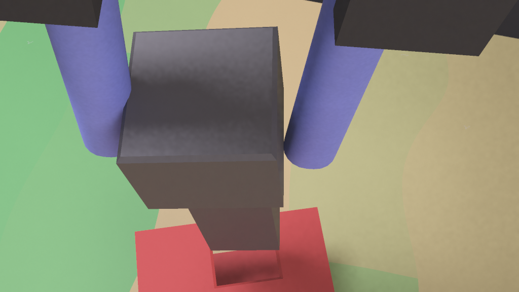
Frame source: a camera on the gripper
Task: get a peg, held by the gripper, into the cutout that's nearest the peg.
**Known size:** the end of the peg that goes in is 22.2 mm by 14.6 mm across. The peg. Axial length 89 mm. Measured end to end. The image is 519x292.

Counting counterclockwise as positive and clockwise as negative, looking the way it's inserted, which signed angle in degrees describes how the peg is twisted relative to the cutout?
-10°
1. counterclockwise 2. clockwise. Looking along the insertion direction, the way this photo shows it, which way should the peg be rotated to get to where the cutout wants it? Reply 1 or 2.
1
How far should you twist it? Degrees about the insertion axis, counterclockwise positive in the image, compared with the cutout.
+10
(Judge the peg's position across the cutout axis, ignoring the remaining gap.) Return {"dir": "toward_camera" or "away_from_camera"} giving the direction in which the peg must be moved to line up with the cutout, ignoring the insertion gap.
{"dir": "toward_camera"}
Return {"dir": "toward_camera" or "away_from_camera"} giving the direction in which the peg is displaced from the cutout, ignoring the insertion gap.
{"dir": "away_from_camera"}
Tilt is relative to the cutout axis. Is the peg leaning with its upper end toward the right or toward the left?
Its upper end is leaning toward the left.
